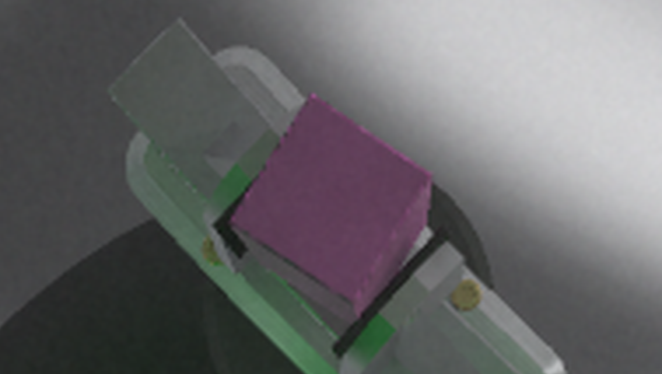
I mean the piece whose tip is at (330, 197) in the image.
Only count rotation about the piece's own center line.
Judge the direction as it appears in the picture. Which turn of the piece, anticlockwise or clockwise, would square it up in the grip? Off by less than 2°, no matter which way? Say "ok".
Clockwise
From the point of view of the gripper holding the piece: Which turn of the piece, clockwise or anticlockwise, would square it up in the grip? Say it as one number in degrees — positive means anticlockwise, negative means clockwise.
+12
